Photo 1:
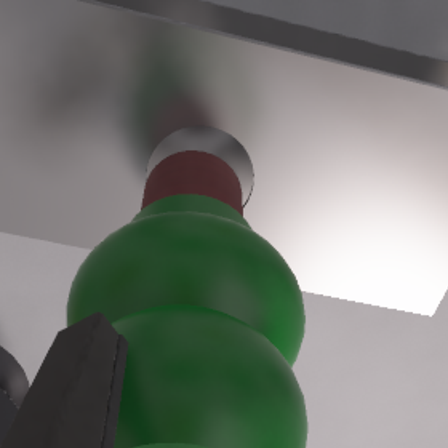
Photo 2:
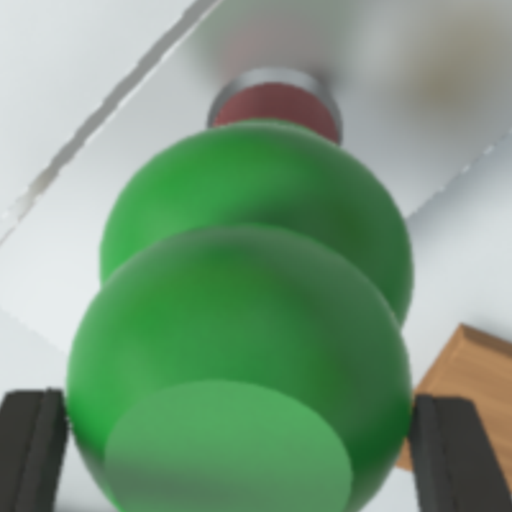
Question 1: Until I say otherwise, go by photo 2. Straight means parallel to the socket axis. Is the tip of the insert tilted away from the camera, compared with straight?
Yes
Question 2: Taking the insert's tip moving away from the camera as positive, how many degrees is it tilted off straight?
2°
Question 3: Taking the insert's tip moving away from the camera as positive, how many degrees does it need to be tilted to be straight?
-2°
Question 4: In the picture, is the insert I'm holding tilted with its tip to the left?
No
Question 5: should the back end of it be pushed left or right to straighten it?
right
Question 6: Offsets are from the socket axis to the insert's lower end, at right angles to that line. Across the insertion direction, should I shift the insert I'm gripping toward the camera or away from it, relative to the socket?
I should shift it away from the camera.
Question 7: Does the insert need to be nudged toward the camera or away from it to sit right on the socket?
Away from it
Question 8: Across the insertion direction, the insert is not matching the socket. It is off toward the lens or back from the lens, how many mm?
Toward the lens, 1.7 mm.
